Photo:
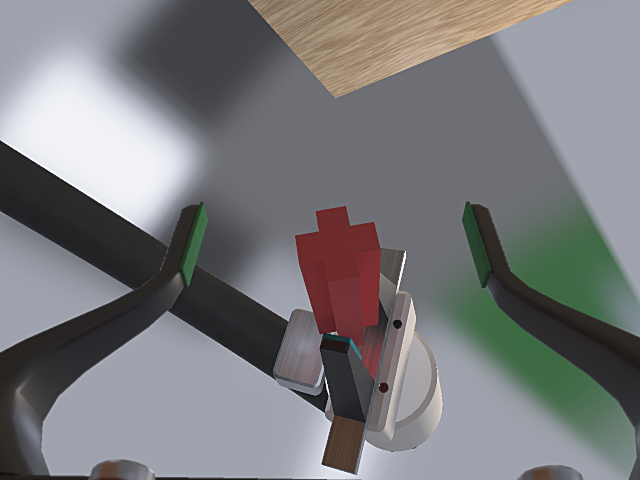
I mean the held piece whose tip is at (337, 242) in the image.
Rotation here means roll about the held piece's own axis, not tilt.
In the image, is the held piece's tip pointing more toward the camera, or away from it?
Toward
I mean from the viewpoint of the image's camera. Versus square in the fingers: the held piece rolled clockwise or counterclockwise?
Counterclockwise
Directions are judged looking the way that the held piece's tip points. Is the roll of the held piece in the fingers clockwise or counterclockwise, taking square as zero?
Clockwise
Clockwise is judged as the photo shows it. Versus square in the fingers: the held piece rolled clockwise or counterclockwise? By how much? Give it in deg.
Counterclockwise, 24 degrees
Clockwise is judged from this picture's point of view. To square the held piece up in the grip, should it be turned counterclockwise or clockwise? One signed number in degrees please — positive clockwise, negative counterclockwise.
24
